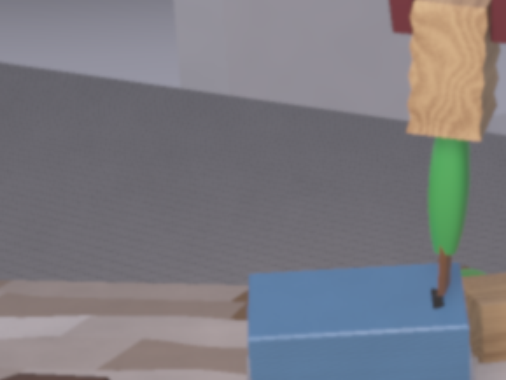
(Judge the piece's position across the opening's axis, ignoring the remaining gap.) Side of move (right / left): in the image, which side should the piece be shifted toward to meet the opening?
Left
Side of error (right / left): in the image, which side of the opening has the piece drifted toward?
Right
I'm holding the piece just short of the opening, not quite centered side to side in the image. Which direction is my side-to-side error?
Rightward.
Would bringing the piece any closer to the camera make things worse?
No
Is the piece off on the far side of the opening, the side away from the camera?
Yes
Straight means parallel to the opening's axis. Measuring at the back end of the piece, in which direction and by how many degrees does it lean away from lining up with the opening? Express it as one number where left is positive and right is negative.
-4°
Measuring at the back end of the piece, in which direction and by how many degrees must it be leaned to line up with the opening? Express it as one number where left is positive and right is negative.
+4°
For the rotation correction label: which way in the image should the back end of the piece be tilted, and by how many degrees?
Left, 4°
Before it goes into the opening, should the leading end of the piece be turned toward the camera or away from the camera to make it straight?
away
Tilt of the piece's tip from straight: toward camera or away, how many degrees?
Toward, 3°
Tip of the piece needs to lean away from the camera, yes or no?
Yes
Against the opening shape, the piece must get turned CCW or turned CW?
CCW
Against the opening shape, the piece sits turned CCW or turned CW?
CW
